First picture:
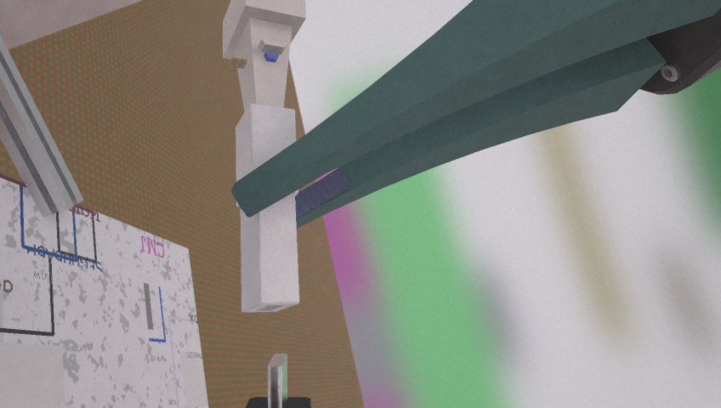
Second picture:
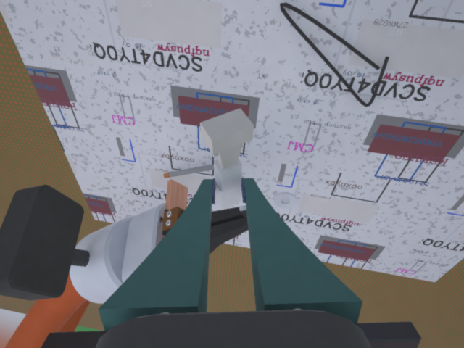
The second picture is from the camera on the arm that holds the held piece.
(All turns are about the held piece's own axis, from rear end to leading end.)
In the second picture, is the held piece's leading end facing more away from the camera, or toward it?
Away
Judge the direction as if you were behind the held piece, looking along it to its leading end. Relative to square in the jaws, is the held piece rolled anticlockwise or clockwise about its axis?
Anticlockwise
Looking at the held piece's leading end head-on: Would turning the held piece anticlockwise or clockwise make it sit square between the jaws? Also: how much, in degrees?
26° anticlockwise
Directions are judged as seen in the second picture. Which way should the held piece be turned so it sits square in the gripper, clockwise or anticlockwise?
Clockwise
